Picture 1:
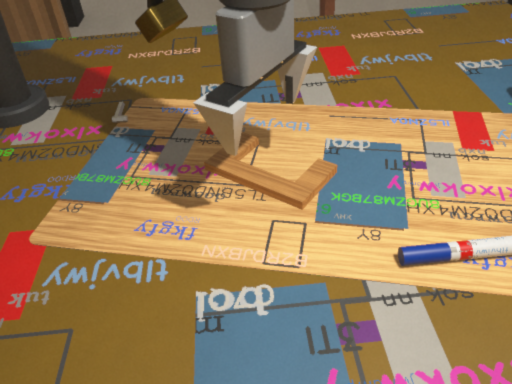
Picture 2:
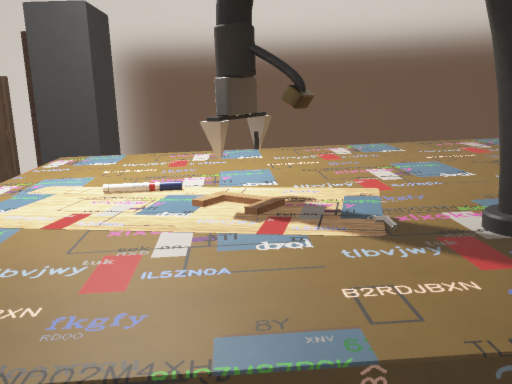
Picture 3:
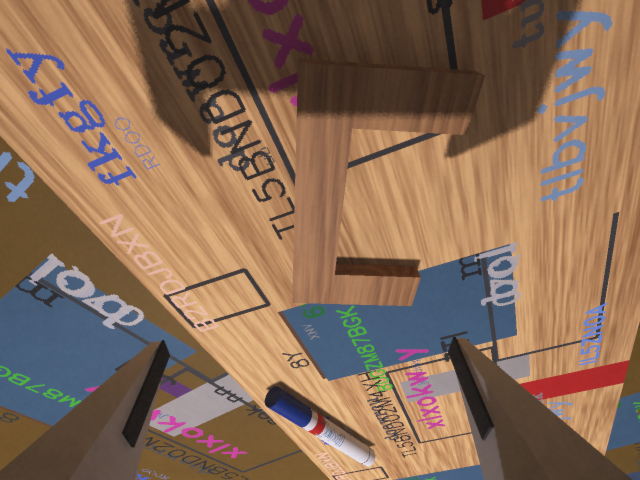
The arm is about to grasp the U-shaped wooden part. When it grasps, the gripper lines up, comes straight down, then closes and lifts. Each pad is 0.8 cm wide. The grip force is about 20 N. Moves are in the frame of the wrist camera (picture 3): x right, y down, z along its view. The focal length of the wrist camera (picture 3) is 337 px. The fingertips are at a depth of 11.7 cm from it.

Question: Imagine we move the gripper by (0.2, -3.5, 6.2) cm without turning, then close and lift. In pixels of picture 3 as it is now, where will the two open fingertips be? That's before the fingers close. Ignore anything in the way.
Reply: (224, 244) and (409, 243)

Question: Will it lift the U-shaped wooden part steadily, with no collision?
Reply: Yes.
